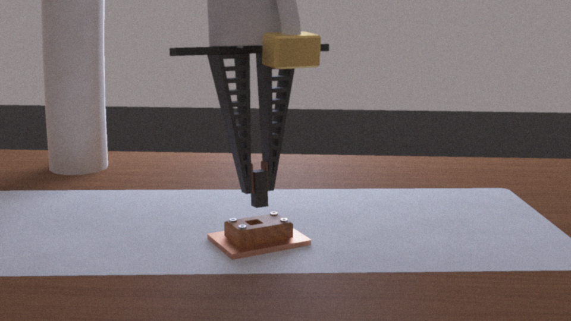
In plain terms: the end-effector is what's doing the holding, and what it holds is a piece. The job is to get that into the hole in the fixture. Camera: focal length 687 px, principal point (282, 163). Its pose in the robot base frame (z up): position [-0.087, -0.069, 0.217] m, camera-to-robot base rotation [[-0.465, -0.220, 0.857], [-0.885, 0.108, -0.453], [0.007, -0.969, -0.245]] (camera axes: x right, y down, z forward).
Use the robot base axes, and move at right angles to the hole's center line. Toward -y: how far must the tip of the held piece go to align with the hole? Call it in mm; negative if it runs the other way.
-5.4
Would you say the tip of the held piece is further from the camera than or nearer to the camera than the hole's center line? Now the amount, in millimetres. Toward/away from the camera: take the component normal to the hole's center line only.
Can't tell exactly from this view: somewhere between 1.0 mm further and 12.0 mm further. I'd look again from closer, or from another side.
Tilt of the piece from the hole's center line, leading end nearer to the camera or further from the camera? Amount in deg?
5 degrees nearer
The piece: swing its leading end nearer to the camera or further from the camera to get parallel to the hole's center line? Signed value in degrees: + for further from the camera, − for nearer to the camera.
5
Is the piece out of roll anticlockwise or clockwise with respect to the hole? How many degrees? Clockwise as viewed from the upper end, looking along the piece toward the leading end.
Unclear from this view: somewhere between 24 degrees clockwise and 11 degrees anticlockwise. A closer look or another angle would help.
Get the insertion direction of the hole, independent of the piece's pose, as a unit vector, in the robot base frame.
[0.00, 0.00, -1.00]
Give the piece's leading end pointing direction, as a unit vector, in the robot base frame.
[-0.10, 0.01, -1.00]
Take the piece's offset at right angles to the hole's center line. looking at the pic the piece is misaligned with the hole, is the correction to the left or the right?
to the left
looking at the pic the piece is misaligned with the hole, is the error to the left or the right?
to the right
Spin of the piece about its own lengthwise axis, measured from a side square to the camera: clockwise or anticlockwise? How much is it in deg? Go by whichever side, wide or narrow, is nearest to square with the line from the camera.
Can't tell exactly from this view: probably between 2 degrees anticlockwise and 36 degrees anticlockwise. I'd look again from closer, or from another side.
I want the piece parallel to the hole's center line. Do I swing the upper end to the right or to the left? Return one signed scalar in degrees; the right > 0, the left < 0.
2
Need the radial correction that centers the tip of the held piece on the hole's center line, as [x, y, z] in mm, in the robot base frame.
[-0.5, 5.4, 0.0]
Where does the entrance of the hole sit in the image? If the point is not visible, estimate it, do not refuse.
(254, 222)
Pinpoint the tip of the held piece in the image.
(259, 205)
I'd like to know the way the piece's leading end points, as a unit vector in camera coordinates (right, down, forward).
[0.03, 0.99, 0.16]
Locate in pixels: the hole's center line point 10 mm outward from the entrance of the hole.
(253, 210)
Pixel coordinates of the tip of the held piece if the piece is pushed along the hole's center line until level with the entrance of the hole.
(259, 221)
